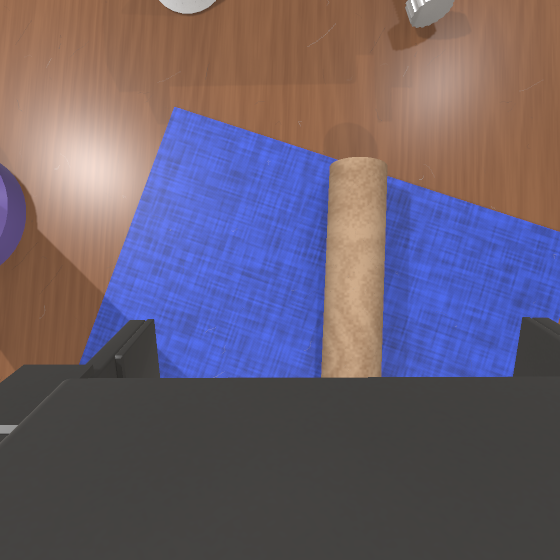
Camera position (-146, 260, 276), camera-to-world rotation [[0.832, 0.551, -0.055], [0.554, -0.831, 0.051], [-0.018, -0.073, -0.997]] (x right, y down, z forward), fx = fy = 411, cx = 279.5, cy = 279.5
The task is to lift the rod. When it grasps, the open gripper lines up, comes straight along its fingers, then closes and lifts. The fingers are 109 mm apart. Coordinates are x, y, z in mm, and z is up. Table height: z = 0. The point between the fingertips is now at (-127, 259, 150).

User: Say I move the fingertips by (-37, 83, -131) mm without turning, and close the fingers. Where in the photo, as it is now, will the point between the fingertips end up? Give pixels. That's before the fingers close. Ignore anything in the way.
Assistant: (333, 187)

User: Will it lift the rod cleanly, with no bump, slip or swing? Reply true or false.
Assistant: true

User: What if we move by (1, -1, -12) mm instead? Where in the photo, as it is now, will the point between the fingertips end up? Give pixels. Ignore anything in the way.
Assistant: (332, 348)

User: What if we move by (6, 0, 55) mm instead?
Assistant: (404, 399)

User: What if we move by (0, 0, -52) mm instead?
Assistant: (321, 337)

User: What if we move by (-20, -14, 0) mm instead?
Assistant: (255, 348)
